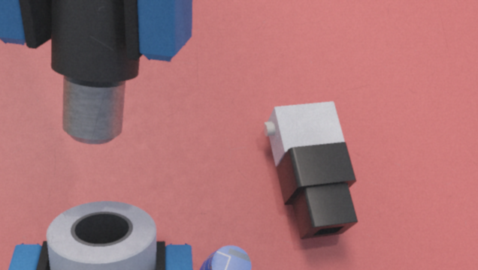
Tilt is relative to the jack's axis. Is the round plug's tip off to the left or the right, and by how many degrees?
The left, 6°
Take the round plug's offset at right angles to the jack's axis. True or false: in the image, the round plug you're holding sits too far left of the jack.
True
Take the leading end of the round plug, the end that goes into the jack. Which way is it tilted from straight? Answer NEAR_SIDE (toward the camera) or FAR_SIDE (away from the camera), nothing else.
NEAR_SIDE
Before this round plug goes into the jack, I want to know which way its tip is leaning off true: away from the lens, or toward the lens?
Toward the lens
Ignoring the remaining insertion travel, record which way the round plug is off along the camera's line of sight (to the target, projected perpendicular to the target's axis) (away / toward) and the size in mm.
Toward, 2.2 mm
